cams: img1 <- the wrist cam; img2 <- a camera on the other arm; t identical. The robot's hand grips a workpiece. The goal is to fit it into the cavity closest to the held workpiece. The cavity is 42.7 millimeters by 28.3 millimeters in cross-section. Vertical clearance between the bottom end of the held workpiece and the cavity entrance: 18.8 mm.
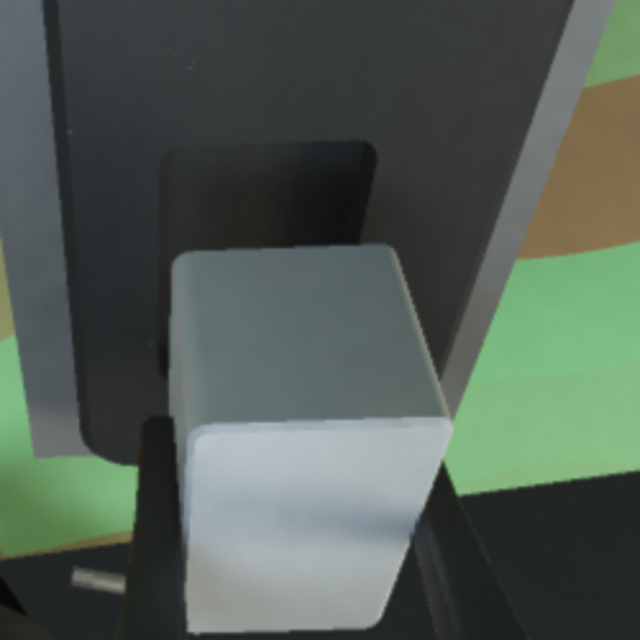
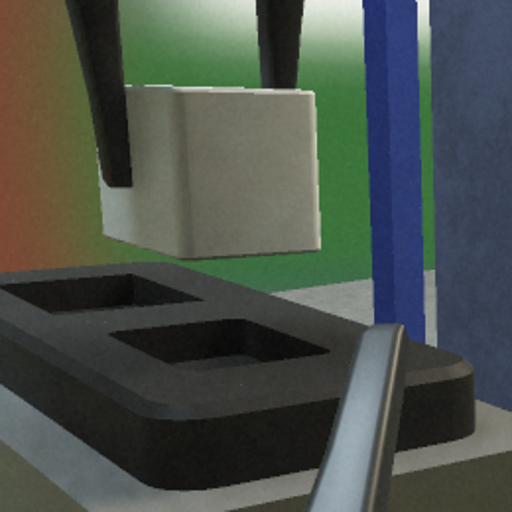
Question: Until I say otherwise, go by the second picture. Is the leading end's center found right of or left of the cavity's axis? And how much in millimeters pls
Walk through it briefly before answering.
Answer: Leading end at (209, 244), cavity at (216, 342)
Gap along the axis ≈ 18.8 mm
Pushed straight in, it lands at (216, 343)
Its miss has a component of 0.2 px right
Scale that way ≈ 5.51 px/mm
Offset = 0.2 / 5.51 = 0.0 mm
=> 0.0 mm
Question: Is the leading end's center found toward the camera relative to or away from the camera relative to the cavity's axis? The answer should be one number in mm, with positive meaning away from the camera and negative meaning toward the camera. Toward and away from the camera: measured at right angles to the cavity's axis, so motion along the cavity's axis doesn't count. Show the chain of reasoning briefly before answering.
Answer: The second picture: leading end at (209, 244), cavity at (216, 342)
The first picture: leading end at (267, 370), cavity at (255, 276)
Let g be the gap along the axis, d the offset away from the second picture's camera, and s the offset to the right in the second picture
s ≈ 0.0 mm
In the second picture it looks 18.3 mm out along the axis: 0.98 g + 0.2 d = 18.3
In the first picture it looks 12.4 mm out along the axis: 0.64 g - 0.64 d + 0.43 s = 12.4
Solving: g = 18.8 mm, d = -0.6 mm
=> -0.6
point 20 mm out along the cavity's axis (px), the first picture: (270, 373)
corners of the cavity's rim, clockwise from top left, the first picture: (159, 146), (382, 139), (330, 378), (157, 382)
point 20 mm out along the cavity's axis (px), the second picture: (209, 237)
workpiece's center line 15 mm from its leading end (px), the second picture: (205, 162)
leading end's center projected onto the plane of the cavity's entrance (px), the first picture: (253, 280)
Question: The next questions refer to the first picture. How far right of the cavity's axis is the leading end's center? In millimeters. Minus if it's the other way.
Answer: -0.4
